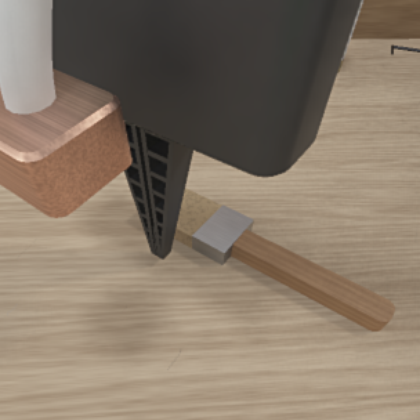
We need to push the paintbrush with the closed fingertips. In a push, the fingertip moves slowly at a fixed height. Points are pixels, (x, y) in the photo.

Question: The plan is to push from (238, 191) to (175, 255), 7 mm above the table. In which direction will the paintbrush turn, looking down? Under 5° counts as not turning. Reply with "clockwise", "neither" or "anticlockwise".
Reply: anticlockwise
